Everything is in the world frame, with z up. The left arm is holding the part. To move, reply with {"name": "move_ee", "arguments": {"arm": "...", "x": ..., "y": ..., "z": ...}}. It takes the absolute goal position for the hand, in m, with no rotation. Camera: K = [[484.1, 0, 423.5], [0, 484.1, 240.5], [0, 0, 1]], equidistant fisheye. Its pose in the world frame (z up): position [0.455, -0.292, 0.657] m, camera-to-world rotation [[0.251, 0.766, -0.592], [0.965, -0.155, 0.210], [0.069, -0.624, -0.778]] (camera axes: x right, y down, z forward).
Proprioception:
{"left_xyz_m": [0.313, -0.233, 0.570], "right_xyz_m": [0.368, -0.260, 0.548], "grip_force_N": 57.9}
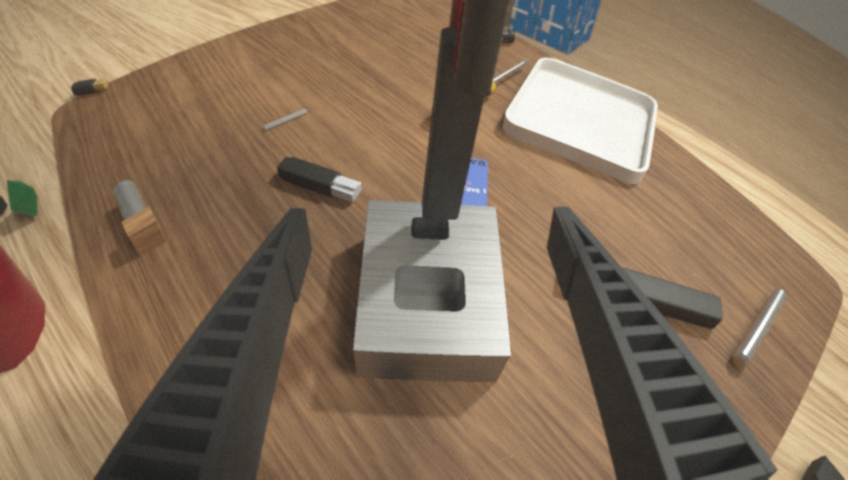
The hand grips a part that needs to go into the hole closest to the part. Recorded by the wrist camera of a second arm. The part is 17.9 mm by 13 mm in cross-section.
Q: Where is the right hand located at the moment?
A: [0.368, -0.260, 0.548]
